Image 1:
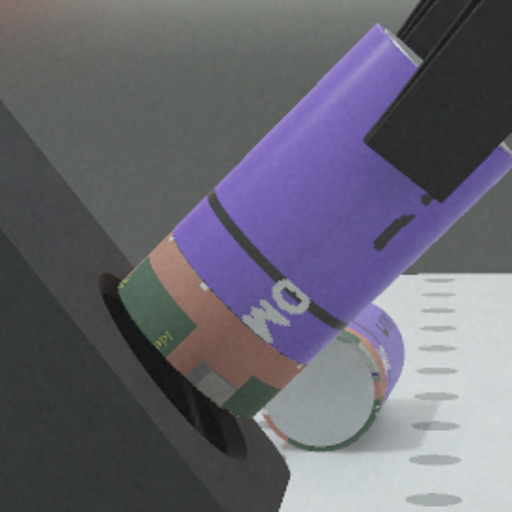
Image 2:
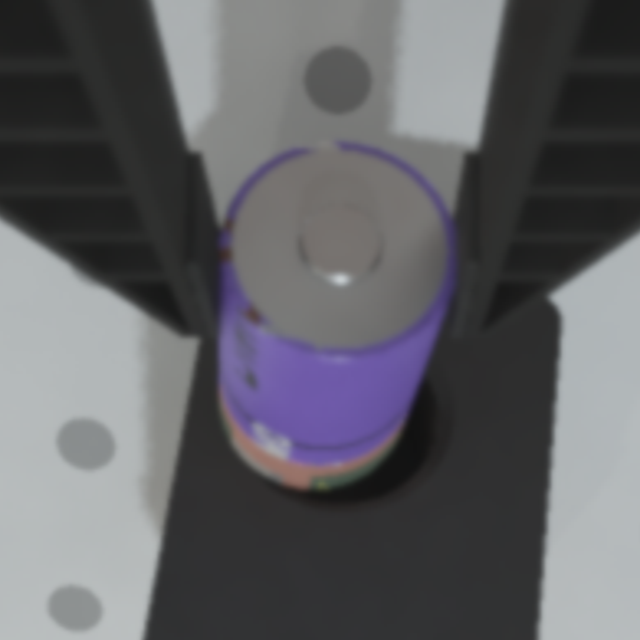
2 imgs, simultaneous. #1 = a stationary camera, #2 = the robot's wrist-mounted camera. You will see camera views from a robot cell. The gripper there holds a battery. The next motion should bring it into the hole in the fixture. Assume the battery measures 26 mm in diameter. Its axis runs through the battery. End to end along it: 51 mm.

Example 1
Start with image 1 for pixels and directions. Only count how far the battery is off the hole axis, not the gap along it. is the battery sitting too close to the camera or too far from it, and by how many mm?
too far from the camera, 4.2 mm

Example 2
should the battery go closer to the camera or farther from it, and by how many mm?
closer to the camera, 4.2 mm

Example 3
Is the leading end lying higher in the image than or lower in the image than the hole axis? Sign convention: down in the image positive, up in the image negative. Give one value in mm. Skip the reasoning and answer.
-0.6

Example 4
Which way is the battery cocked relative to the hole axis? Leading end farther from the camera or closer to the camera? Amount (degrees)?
Farther, 1°

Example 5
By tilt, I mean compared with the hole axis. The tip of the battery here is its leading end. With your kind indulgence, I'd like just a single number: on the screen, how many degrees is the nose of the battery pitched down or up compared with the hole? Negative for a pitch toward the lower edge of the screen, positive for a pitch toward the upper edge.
-7°

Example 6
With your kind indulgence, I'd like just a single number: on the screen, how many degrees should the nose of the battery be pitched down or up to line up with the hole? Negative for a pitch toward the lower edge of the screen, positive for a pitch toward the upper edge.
+7°

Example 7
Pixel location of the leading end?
(184, 351)

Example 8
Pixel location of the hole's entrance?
(173, 365)

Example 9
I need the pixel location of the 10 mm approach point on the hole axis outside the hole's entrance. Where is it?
(231, 321)

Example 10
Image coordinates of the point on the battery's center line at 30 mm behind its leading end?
(340, 198)

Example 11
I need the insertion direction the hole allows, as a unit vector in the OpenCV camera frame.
[-0.76, 0.60, 0.25]

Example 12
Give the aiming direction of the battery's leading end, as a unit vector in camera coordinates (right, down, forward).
[-0.67, 0.69, 0.26]

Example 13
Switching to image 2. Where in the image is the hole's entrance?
(342, 406)

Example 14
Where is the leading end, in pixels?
(312, 399)

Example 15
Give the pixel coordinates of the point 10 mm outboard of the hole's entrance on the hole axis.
(348, 374)

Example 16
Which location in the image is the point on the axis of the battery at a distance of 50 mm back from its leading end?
(340, 246)

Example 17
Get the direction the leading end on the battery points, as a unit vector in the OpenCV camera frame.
[-0.09, 0.29, 0.95]

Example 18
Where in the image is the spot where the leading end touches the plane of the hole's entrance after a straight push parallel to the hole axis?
(312, 404)

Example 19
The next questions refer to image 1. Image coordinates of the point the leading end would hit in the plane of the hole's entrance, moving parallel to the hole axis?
(176, 358)

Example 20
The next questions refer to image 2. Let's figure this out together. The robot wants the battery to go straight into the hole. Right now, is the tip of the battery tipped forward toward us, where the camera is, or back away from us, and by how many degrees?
Back away from us, 7 degrees.

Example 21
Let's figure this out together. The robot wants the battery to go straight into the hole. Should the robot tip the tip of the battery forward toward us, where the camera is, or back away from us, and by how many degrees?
Forward toward us, 7 degrees.
